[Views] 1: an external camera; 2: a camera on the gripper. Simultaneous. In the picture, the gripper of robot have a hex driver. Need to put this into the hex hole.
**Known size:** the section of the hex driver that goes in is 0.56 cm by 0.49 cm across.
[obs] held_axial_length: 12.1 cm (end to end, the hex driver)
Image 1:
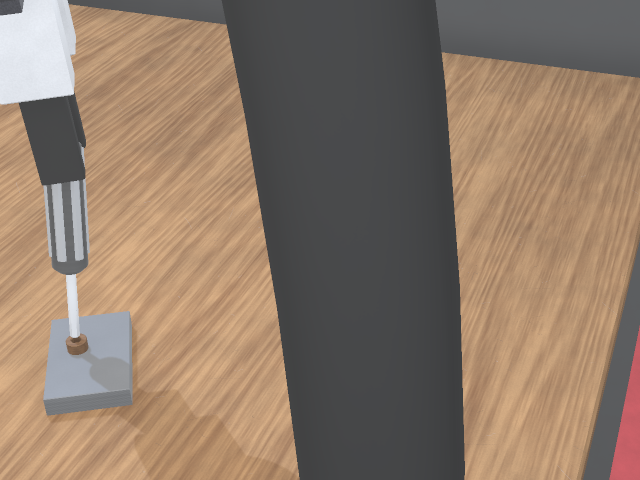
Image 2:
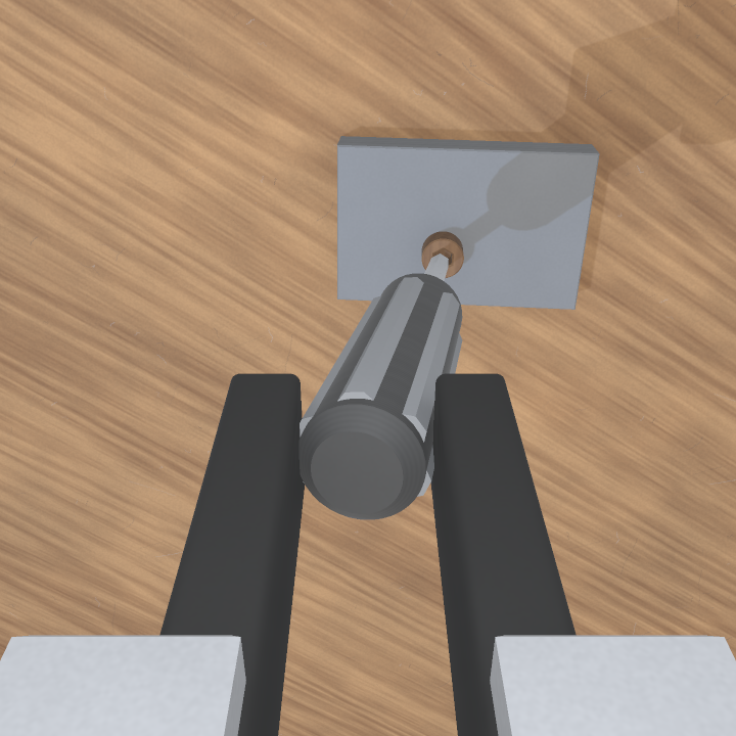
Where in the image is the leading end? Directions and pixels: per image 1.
[75, 335]
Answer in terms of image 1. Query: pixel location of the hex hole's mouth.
[76, 339]
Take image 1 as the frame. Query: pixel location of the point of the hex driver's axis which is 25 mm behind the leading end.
[72, 298]
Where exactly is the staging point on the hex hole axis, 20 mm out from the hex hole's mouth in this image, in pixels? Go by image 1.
[70, 312]
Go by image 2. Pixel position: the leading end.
[439, 262]
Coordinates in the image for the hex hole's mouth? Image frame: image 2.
[442, 259]
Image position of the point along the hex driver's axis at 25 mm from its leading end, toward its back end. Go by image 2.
[429, 287]
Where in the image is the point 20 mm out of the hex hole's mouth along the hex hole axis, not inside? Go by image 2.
[444, 285]
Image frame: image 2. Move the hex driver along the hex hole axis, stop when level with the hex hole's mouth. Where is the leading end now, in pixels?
[439, 260]
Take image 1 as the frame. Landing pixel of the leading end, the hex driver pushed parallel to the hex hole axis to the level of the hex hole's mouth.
[75, 338]
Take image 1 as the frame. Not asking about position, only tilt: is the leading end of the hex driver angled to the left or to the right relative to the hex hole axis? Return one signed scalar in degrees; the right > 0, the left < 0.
-6
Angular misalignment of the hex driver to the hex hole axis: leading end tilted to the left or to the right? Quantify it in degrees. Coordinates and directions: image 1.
Left, 6°
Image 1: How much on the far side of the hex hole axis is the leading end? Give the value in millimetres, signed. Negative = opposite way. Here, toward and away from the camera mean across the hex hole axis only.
0.9
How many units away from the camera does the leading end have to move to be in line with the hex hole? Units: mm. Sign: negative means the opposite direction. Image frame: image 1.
-0.9
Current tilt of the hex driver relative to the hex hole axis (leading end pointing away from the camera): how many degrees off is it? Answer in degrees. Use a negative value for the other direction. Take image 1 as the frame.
-6
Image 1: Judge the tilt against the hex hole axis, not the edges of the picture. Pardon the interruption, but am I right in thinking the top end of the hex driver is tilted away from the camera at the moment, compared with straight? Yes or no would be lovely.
Yes
